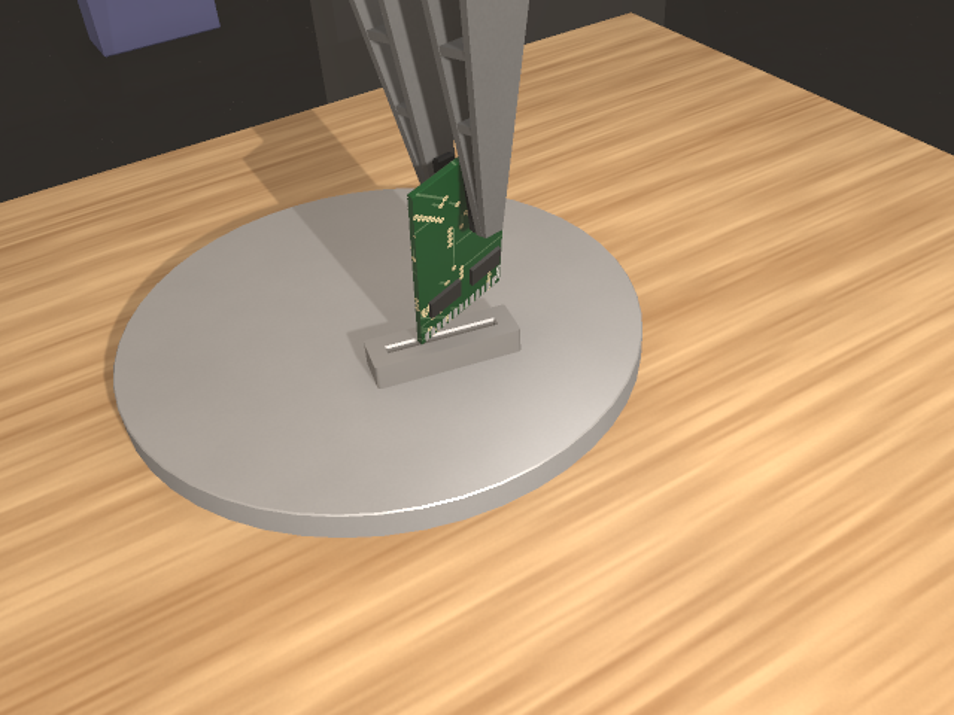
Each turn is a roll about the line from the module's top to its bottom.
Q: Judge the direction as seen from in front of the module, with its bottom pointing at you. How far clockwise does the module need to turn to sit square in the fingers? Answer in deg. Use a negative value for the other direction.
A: 0.7

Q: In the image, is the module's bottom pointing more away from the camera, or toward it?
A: Away

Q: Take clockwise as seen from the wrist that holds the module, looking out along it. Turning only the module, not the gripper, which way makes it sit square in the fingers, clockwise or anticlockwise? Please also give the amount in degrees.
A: Anticlockwise, 0.7°
